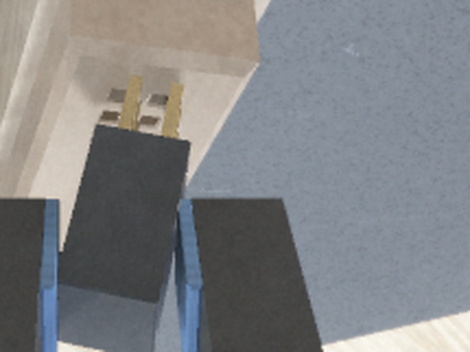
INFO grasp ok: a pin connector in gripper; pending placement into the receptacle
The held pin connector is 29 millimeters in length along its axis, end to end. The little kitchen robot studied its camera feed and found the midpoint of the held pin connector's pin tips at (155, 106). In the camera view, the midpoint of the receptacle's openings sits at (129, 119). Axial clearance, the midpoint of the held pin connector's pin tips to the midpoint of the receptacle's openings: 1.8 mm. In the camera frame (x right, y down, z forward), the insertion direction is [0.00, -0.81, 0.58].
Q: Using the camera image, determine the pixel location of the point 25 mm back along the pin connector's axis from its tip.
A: (113, 287)

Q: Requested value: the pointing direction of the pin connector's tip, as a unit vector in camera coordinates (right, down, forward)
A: [0.22, -0.79, 0.58]

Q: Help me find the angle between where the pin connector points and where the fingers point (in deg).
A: 31°

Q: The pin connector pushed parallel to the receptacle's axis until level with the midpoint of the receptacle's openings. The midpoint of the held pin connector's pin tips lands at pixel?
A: (155, 94)

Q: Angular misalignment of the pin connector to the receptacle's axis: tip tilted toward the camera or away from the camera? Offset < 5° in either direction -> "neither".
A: neither

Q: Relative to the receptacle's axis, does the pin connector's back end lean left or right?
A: left

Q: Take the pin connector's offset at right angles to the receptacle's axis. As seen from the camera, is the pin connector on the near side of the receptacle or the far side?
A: near

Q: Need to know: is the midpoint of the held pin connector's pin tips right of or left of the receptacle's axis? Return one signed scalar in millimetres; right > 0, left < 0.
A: 3.3

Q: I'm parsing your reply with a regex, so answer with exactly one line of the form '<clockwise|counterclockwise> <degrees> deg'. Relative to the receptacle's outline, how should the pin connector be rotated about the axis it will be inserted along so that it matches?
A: clockwise 13 deg

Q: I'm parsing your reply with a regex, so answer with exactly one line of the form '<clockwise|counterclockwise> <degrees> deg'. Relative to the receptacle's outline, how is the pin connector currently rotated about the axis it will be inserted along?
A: counterclockwise 13 deg
